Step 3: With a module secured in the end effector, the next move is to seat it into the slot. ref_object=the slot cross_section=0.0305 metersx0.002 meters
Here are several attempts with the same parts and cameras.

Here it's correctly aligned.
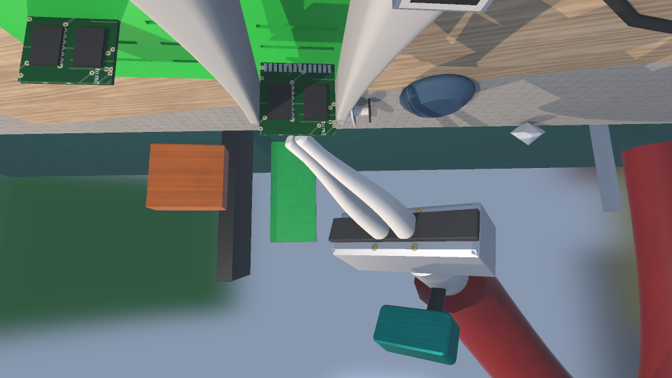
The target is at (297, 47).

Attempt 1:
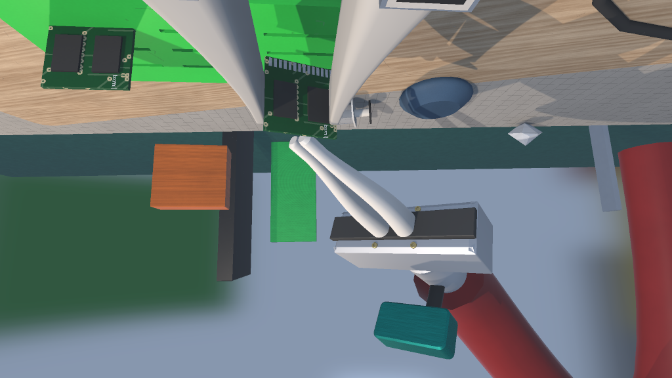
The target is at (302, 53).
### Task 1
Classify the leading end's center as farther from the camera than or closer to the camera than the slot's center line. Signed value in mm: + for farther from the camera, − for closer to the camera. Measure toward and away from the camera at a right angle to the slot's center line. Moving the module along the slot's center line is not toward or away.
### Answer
-7.0
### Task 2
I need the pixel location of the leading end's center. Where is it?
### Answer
(301, 64)
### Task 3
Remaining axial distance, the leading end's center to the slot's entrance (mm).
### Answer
9.1 mm

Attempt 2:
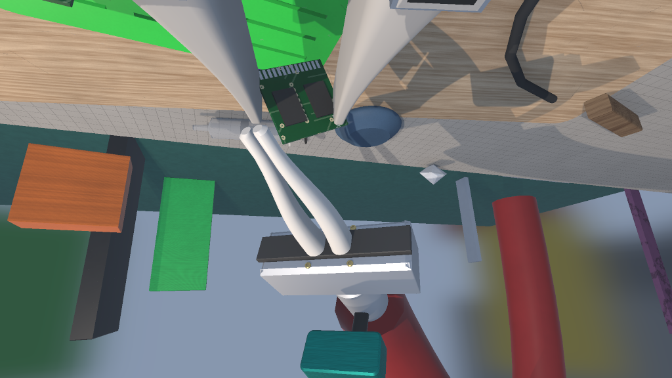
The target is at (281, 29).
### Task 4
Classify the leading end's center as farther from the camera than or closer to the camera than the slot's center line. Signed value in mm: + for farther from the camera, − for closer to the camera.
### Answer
1.8
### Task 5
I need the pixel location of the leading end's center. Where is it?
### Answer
(287, 65)
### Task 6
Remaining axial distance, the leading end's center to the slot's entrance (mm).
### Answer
16.2 mm

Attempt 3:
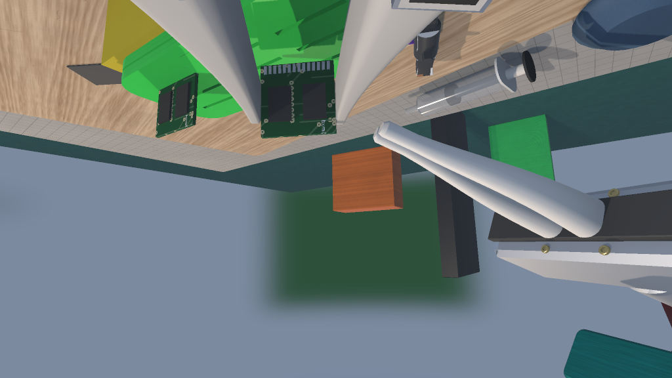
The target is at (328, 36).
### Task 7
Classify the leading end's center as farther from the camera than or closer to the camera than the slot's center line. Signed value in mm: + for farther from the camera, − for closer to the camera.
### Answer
10.6
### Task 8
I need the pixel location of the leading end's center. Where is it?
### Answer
(296, 63)
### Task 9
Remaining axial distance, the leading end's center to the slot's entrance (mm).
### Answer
5.0 mm

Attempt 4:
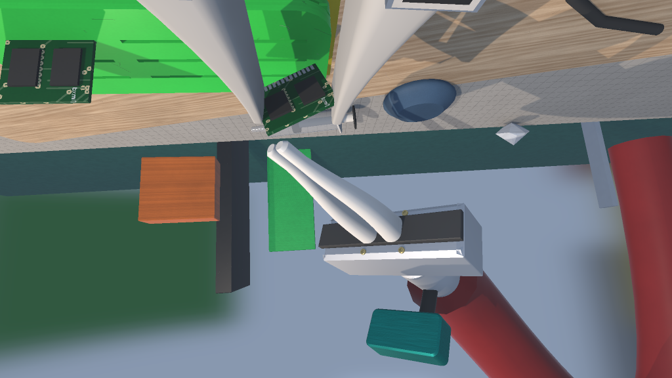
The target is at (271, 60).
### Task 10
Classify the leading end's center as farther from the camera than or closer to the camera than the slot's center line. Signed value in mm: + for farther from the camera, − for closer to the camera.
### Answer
2.9
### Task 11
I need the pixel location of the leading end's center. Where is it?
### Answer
(284, 79)
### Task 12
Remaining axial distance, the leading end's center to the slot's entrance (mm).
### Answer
7.2 mm

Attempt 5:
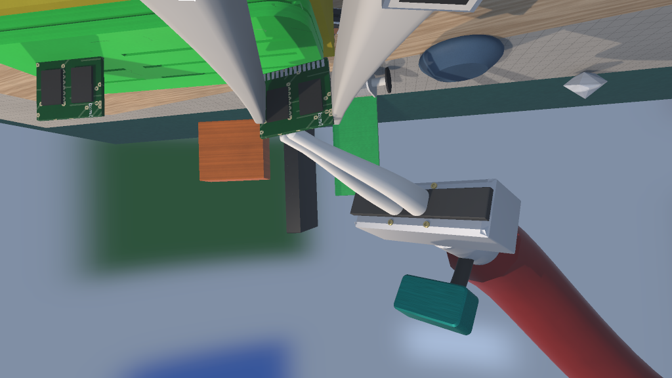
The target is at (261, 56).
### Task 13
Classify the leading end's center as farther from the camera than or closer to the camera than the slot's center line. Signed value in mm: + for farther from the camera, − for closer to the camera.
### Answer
-4.6
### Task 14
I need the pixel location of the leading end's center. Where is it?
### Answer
(293, 67)
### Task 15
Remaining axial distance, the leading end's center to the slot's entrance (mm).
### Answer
6.4 mm

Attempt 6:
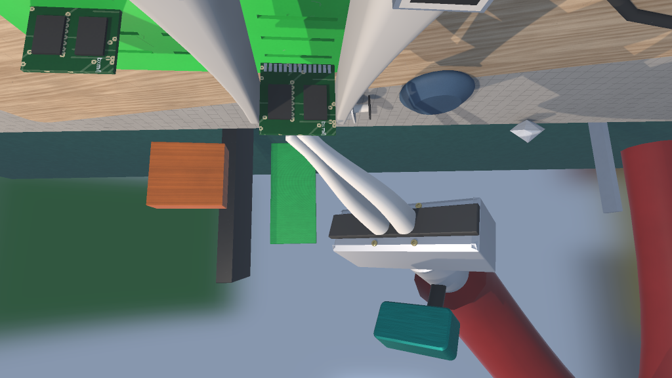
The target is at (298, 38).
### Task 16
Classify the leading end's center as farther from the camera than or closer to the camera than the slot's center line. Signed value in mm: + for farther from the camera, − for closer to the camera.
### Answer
0.0
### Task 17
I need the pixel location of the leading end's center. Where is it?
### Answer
(297, 64)
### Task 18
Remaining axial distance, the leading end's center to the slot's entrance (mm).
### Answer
11.6 mm

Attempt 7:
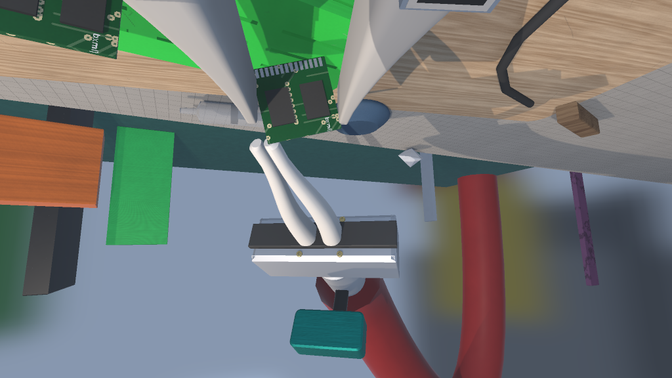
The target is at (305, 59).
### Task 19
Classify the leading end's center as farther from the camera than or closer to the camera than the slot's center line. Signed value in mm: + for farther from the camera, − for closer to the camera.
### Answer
-3.4
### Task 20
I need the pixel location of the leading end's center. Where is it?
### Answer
(288, 63)
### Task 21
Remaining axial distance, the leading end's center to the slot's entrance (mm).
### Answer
4.2 mm
